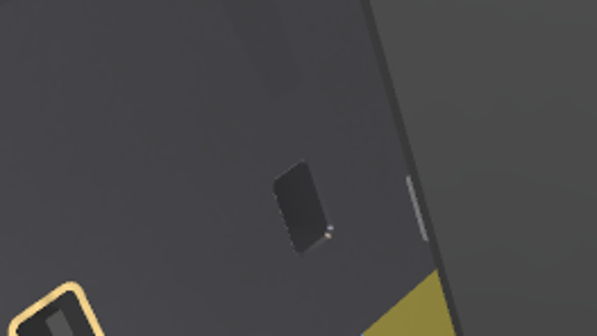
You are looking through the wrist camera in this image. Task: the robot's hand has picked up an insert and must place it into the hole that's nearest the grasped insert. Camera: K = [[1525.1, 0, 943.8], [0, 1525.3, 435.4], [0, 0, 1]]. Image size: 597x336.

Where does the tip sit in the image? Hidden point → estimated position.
[427, 199]
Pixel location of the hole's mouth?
[303, 208]
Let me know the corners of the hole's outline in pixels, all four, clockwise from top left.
[273, 183], [308, 158], [332, 231], [299, 257]
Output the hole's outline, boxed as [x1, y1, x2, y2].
[273, 158, 332, 257]
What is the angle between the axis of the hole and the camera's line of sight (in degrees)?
48.7 deg
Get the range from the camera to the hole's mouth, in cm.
13.6 cm
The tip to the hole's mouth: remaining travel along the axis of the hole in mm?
9.0 mm
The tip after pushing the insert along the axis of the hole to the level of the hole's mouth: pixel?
[338, 178]
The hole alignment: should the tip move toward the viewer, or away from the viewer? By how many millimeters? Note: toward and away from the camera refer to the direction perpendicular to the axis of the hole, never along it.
Toward, 3.2 mm
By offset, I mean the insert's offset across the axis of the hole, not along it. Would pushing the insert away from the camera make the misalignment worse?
Yes
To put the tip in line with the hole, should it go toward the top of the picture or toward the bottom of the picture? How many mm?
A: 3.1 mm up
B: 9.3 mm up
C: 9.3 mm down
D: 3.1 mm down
D
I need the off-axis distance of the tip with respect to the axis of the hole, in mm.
4.4 mm
